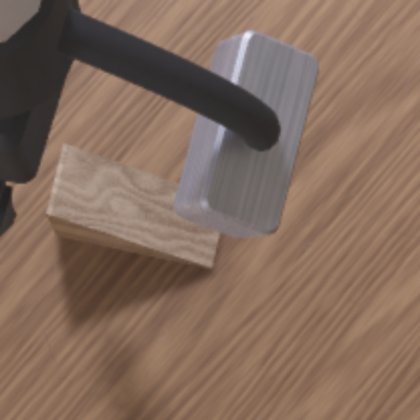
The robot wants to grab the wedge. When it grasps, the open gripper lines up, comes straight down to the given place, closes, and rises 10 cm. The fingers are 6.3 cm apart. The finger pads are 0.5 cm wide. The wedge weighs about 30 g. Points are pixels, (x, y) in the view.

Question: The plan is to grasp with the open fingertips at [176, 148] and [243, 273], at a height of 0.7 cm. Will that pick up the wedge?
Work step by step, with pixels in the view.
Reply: Way in: clear.
The fingers overlap it by 0.4 cm from their tips.
They meet a corner or a slope.
That's too steep for friction to hold.
Answer: No.
